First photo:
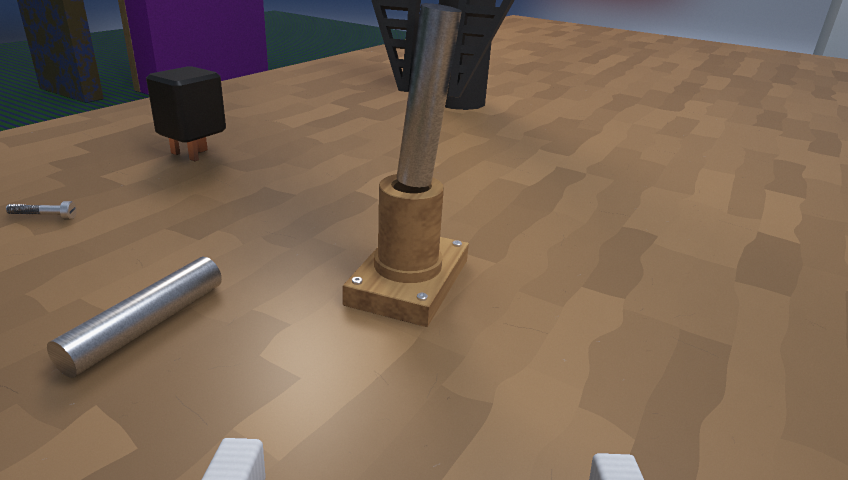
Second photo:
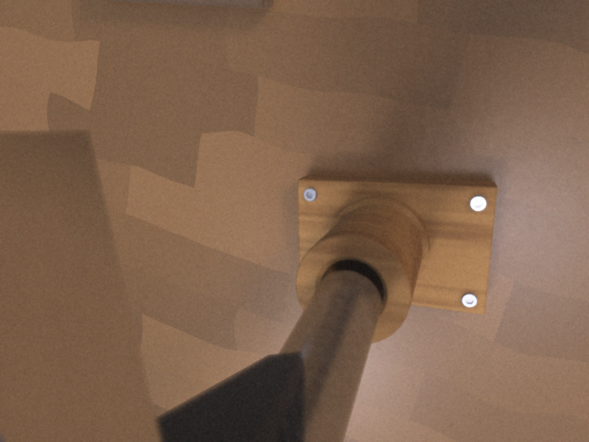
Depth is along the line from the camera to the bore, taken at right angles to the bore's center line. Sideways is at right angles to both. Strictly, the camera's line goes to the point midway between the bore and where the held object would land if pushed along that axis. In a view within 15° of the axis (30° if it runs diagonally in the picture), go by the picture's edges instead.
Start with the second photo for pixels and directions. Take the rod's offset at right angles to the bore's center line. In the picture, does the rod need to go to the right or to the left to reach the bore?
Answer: It needs to go to the left.

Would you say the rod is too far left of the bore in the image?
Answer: No

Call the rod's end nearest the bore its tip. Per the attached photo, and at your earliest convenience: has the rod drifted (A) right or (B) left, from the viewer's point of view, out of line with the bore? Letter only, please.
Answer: A

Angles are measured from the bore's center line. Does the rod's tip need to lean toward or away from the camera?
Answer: It needs to lean away from the camera.

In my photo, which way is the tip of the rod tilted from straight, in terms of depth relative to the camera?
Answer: Toward the camera

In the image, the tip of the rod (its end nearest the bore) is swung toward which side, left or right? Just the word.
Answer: left

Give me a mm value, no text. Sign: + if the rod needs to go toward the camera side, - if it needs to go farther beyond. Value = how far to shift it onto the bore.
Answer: 1

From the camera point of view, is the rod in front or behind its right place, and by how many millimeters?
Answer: Behind, 1 mm
